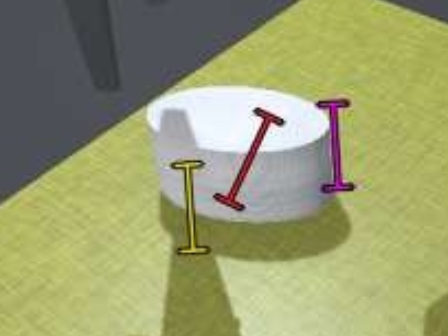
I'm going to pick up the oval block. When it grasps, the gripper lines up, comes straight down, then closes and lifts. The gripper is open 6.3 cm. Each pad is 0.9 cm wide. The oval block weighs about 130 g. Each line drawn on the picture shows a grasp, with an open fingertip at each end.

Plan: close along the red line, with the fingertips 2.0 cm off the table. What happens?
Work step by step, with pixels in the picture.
Open fingertips: (229, 202) and (269, 116)
Way in: clear.
The fingers overlap it by 2.3 cm from their tips.
Width at the pads: 4.7 cm
Once gripped, the pads press on it head-on.
Weight: about 130 g
Center of mass: (241, 153), 0.4 cm horizontally from the middle of where it's gripped
The pads can hold that.
Answer: It's held firmly, and lifts cleanly.
